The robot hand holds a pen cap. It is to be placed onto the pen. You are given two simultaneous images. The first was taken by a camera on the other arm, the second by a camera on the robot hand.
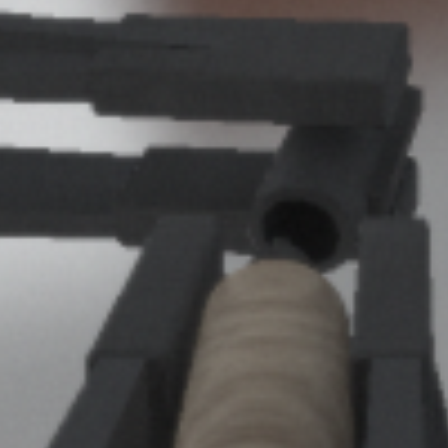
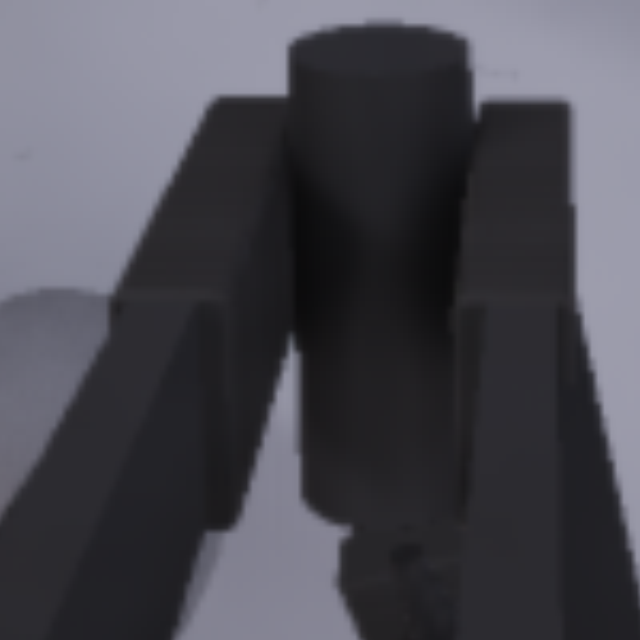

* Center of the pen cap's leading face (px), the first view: (300, 232)
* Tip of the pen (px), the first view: (282, 247)
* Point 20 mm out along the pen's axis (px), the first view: (287, 194)
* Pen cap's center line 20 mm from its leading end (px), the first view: (338, 140)
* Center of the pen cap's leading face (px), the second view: (387, 491)
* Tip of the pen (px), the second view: (404, 554)
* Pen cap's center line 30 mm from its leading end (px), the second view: (380, 97)
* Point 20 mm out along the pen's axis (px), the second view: (313, 346)
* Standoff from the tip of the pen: 4.5 mm
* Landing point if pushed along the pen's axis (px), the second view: (406, 536)
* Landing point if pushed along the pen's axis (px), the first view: (299, 245)
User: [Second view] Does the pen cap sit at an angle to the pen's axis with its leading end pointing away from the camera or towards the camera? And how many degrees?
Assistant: Towards, 8.6 degrees
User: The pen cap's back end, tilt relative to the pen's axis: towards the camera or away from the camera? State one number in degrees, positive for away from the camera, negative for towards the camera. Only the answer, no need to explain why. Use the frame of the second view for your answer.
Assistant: 8.6
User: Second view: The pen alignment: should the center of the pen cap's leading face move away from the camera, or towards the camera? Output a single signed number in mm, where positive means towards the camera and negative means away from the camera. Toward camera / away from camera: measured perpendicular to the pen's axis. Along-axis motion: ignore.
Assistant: 1.8
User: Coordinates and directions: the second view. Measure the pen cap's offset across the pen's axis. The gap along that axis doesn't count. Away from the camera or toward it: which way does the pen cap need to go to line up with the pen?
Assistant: toward
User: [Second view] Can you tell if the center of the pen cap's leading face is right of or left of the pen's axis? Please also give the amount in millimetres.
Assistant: Right, 0.7 mm
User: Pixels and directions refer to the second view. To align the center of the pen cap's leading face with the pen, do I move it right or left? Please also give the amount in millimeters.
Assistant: Left, 0.7 mm
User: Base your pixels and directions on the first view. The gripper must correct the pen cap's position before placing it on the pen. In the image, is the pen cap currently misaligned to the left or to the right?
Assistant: To the right
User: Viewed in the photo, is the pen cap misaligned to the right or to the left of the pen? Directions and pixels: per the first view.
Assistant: Right
